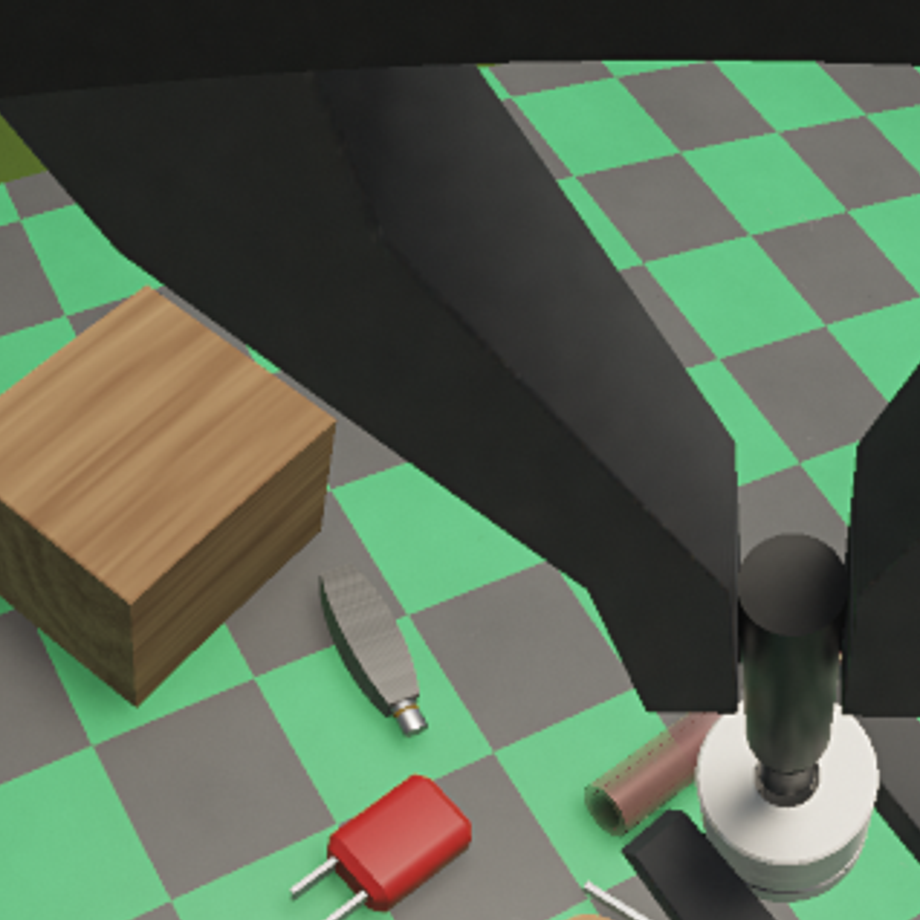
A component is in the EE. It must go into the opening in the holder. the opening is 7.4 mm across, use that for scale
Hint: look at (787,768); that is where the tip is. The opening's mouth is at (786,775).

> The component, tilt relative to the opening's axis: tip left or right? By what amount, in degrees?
0 degrees

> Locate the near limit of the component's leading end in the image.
(786,797)

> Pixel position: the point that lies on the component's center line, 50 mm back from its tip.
(792,592)

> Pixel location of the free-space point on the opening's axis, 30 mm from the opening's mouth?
(789,687)

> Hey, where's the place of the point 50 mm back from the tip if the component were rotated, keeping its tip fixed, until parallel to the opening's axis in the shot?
(792,592)
